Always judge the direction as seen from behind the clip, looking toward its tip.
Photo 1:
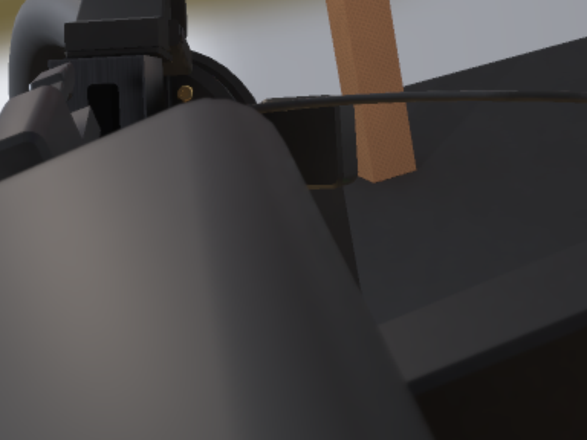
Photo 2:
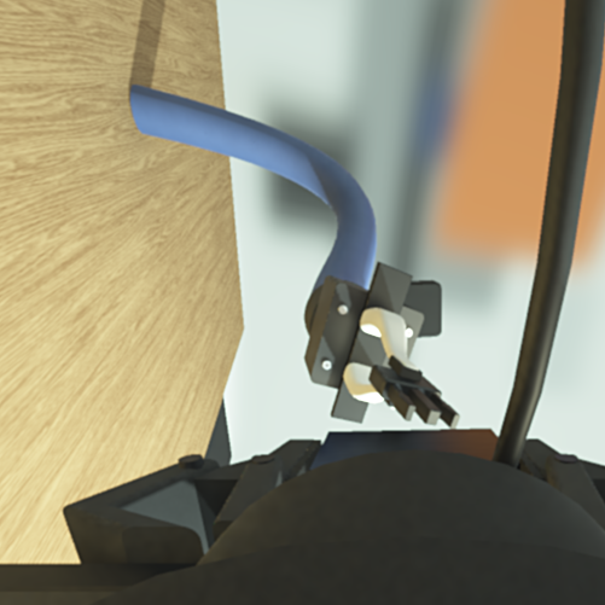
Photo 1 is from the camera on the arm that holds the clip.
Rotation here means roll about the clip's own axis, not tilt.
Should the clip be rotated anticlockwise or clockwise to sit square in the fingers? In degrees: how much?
Anticlockwise, 3 degrees
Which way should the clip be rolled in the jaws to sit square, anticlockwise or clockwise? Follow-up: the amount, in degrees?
Anticlockwise, 3 degrees
